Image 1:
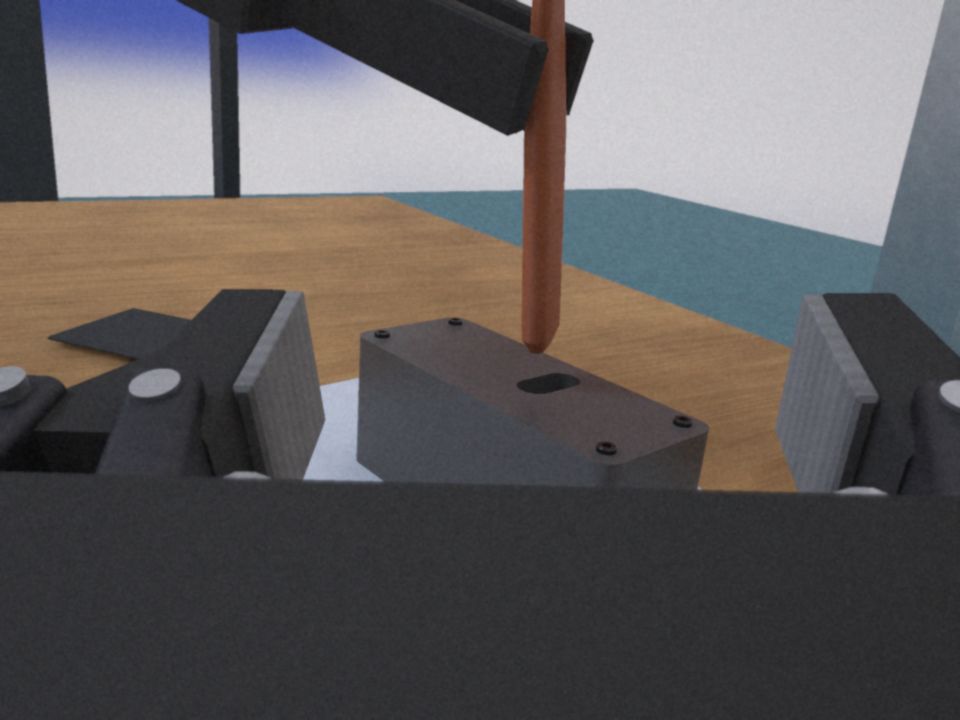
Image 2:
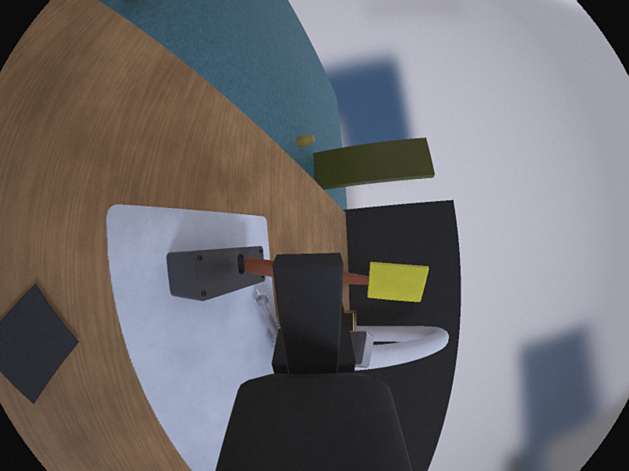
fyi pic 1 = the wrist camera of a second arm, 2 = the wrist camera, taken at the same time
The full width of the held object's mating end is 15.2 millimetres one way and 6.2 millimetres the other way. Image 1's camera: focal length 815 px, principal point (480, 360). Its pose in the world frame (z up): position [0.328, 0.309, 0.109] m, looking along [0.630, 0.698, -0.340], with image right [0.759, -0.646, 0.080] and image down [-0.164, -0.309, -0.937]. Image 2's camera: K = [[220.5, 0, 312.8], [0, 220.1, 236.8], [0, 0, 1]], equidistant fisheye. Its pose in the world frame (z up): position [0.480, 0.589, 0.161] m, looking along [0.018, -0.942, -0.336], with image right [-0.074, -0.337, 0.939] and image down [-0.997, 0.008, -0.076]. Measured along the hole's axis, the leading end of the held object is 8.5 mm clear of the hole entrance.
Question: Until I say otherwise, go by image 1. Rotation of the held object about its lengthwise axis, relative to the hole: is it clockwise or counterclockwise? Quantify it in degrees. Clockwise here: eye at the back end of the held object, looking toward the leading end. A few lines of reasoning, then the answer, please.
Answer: Across its leading end, its midline runs from (533, 344) to (547, 347)
Matched to the hole, that would run from (535, 343) to (545, 348)
So it's rolled about 27° counterclockwise
Answer: 27° counterclockwise

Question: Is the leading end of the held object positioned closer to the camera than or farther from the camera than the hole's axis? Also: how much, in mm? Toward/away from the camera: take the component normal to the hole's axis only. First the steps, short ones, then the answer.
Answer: Image 1: leading end at (540, 345), hole at (548, 383)
Image 2: leading end at (246, 264), hole at (241, 264)
Let g be the gap along the axis, d the offset away from image 1's camera, and s the offset to the right in image 1
s ≈ -3.0 mm
In image 1 it looks 8.7 mm out along the axis: 0.93 g + 0.36 d = 8.7
In image 2 it looks 4.3 mm out along the axis: 0.78 g - 0.47 d + 0.41 s = 4.3
Solving: g = 8.5 mm, d = 2.3 mm
Answer: 2.3 mm farther

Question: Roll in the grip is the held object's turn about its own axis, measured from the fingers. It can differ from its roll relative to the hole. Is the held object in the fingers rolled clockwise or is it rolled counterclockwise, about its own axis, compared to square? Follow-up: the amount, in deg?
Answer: 10° counterclockwise

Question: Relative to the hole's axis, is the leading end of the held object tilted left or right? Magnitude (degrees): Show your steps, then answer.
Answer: Leading end at (540, 345)
50 mm back along its center line: (545, 135)
If it were straight, that would be at (564, 133)
The difference has a component of 17.9 px left
At about 4.59 px/mm, that's 17.9 / 4.59 = 3.9 mm
Its back end leans asin(3.9 / 50) = 4° that way, so its leading end points right
Answer: 4° right

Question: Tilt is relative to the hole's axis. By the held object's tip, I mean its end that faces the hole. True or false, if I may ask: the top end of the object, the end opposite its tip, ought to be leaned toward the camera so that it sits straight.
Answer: False

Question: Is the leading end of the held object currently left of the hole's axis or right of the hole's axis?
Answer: Left

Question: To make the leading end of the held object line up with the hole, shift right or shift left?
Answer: Right

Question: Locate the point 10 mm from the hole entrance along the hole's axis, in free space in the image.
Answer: (553, 344)

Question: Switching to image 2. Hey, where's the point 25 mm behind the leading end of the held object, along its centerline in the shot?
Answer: (271, 268)

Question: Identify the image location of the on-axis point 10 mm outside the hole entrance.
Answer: (250, 263)

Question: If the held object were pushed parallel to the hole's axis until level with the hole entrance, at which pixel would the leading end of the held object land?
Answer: (238, 264)

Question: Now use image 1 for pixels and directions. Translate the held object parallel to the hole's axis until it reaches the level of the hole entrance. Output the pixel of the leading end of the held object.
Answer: (536, 378)

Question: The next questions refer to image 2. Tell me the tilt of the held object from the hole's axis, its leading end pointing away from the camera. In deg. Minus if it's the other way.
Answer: -2
